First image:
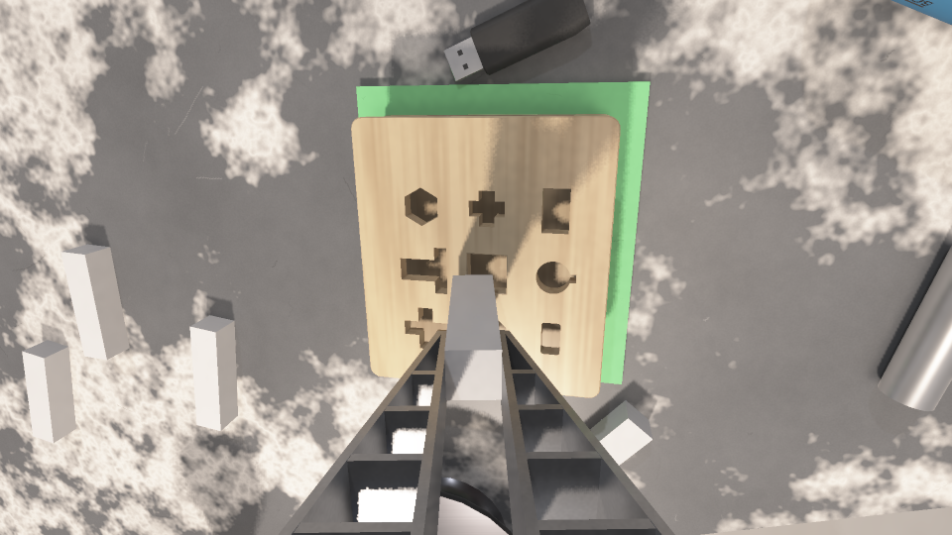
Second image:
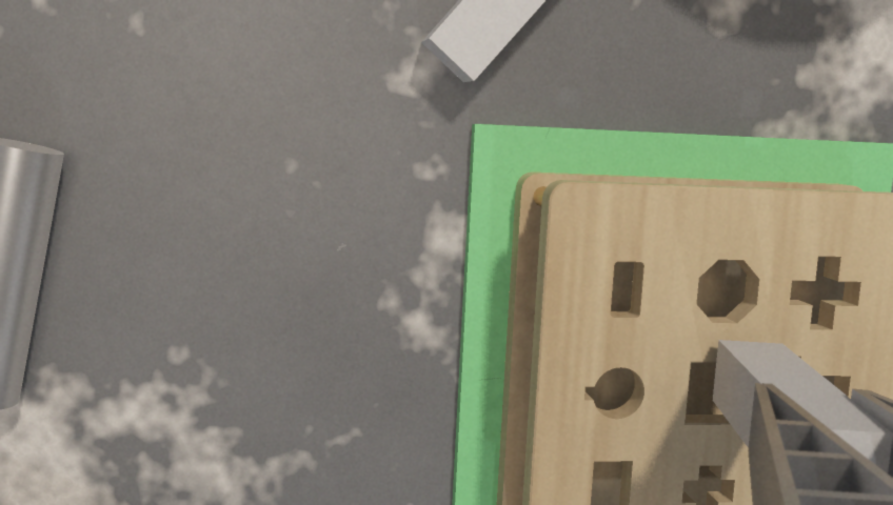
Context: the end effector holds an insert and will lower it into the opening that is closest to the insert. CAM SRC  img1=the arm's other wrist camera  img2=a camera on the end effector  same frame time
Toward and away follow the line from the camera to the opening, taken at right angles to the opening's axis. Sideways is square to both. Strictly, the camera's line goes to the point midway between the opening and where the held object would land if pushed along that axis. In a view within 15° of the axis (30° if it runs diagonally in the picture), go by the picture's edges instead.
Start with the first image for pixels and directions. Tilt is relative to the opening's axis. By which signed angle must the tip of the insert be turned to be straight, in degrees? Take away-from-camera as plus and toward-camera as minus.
-6°
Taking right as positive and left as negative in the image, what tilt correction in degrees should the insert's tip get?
11°
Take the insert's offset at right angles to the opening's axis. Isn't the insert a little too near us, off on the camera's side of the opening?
No
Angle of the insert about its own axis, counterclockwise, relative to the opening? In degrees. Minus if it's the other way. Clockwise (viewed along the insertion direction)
0
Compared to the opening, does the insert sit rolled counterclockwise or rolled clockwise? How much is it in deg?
0 degrees
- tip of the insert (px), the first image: [472, 293]
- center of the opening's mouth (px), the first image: [486, 274]
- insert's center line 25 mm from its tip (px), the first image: [473, 321]
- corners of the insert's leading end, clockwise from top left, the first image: [452, 275], [492, 274], [492, 311], [453, 311]
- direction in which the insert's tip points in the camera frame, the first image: [-0.01, -0.30, 0.95]
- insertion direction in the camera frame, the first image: [0.20, -0.30, 0.93]
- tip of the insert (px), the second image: [747, 372]
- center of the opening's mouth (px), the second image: [718, 393]
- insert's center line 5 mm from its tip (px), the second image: [753, 378]
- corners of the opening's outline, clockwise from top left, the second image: [691, 362], [750, 362], [744, 423], [685, 423]
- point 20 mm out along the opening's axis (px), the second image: [760, 422]
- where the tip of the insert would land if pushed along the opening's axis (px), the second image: [738, 366]
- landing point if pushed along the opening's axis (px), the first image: [475, 289]
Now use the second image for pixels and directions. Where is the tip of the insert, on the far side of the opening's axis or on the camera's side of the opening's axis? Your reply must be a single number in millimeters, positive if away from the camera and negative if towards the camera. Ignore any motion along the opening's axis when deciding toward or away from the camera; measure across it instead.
1
